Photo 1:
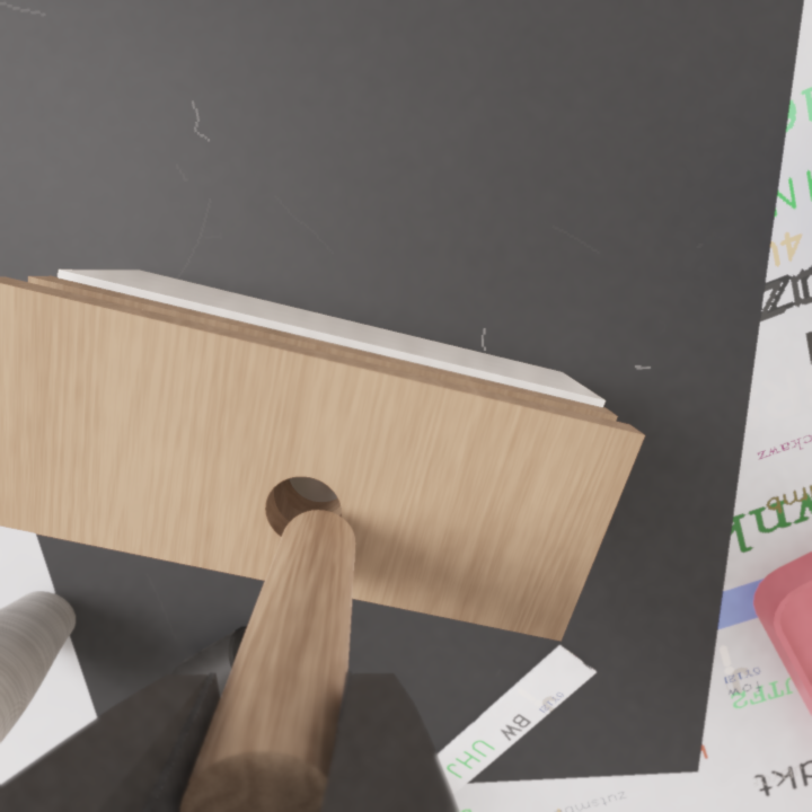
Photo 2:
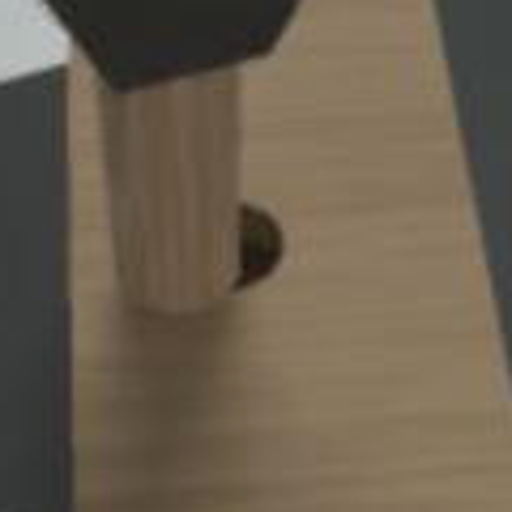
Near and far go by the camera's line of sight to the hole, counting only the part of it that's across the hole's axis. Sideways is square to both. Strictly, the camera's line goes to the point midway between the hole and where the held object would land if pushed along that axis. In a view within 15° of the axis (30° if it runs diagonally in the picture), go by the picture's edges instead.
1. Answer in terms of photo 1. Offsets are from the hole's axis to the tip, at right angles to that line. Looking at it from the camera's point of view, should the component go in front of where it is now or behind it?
front
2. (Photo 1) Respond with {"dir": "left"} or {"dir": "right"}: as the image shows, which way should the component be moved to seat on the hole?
{"dir": "left"}
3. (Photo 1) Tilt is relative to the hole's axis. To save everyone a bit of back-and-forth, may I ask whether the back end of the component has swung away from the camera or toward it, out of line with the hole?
Toward
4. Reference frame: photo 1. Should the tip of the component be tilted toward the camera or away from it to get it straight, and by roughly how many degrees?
Toward the camera, 5°
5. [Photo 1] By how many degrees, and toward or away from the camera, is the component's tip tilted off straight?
5 degrees, away from the camera.
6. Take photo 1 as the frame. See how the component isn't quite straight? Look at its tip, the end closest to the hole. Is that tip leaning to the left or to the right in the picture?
Left
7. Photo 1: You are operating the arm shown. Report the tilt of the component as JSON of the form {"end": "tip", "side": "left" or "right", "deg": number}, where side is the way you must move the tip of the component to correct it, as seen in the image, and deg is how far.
{"end": "tip", "side": "right", "deg": 3}
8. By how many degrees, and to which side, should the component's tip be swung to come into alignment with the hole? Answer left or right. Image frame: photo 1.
3 degrees, right
